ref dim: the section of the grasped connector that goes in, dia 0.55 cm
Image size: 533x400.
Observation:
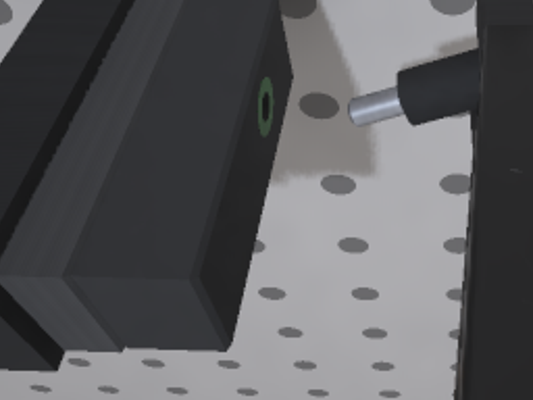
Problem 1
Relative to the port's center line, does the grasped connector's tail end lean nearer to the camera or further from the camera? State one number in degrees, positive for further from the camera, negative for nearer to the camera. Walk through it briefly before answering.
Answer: If it were straight, the grasped connector would be seen about 83° from end-on
It's seen about 71° from end-on
Its tail end leans 83 - 71 = 12° nearer to the camera, so its tip points further from the camera
Final answer: -12
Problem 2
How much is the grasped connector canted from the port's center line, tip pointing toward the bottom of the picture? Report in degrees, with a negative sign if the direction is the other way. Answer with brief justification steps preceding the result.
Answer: Tip at (351, 114)
20 mm back along its center line: (453, 85)
If it were straight, that would be at (459, 116)
The difference has a component of 30.9 px toward the top of the picture
At about 5.5 px/mm, that's 30.9 / 5.5 = 5.6 mm
Its tail end leans asin(5.6 / 20) = 16° that way, so its tip points toward the bottom of the picture
Final answer: +16
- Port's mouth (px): (265, 106)
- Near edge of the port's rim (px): (261, 106)
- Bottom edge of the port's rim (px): (265, 122)
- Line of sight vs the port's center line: 76°
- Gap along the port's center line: 15.8 mm
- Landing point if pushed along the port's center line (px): (267, 111)
